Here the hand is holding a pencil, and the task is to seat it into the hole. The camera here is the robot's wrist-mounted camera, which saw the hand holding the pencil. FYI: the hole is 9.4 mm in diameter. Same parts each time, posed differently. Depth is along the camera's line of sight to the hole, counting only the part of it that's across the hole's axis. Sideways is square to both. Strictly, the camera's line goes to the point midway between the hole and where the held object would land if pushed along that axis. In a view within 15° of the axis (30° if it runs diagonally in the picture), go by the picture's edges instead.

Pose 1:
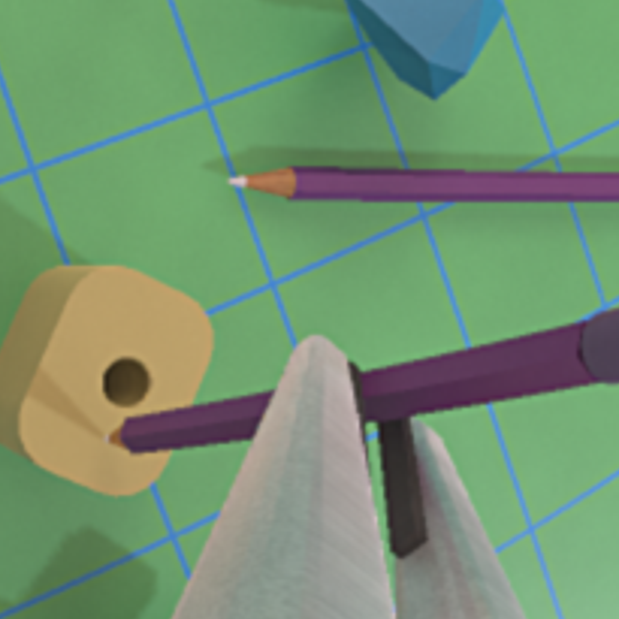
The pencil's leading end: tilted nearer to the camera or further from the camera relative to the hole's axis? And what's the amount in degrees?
1° nearer

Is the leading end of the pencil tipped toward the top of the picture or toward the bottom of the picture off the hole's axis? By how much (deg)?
11° down

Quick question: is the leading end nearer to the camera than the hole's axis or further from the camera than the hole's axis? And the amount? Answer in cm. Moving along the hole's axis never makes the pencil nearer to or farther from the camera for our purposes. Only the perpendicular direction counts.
0.05 cm nearer
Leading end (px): (106, 439)
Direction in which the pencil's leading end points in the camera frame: [-0.48, 0.34, 0.81]

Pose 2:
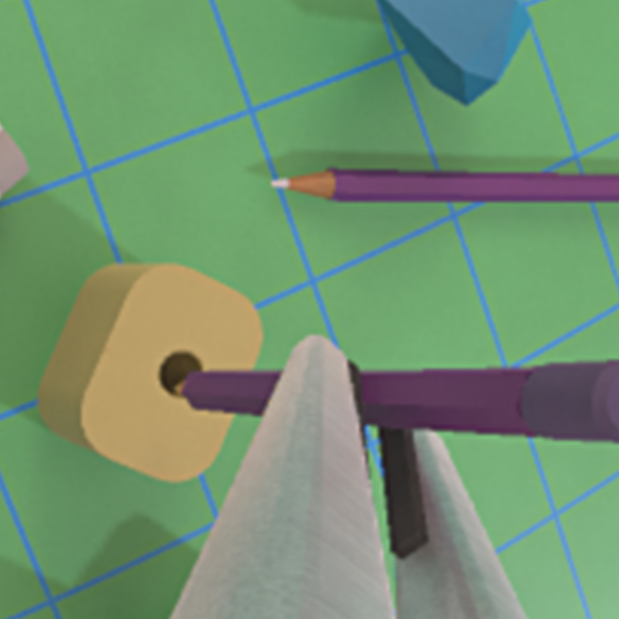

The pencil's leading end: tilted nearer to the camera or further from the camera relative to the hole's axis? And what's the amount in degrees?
6° further

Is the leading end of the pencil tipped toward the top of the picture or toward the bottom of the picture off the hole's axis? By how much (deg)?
3° down

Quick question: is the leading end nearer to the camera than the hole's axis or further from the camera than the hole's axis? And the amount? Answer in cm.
0.36 cm nearer
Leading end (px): (178, 388)
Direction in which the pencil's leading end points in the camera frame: [-0.33, 0.25, 0.91]
